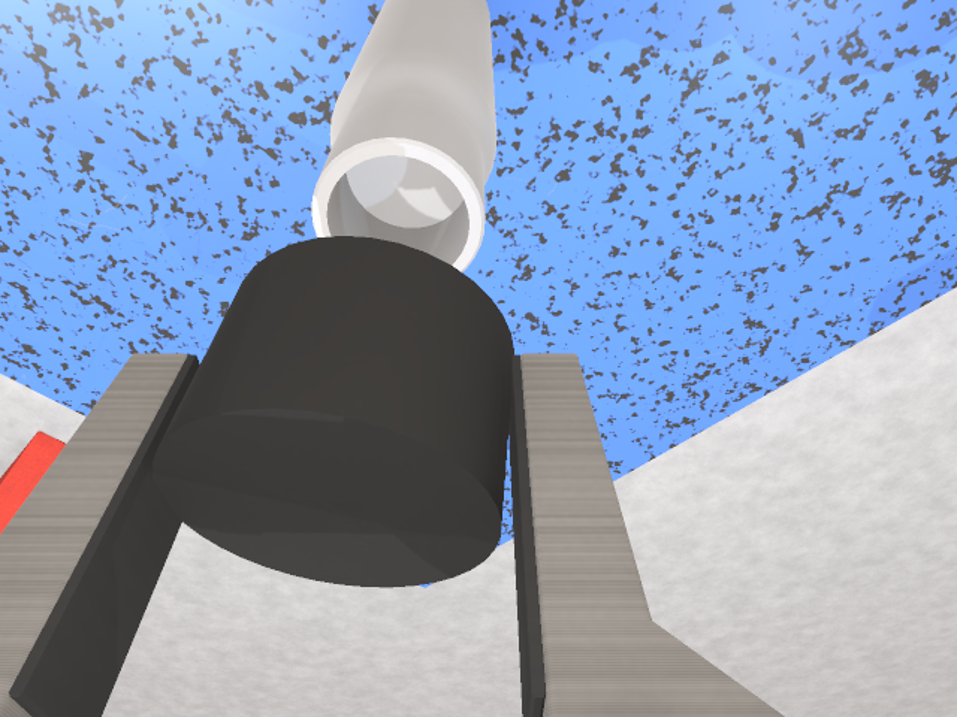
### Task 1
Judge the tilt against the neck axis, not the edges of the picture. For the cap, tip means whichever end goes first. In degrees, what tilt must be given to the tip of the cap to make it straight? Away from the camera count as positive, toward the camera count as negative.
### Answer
+9°

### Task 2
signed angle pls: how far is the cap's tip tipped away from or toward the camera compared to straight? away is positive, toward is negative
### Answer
-9°

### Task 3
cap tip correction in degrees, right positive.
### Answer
-3

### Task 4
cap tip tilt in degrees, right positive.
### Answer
3

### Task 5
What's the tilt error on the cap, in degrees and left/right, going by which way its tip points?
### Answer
3° right
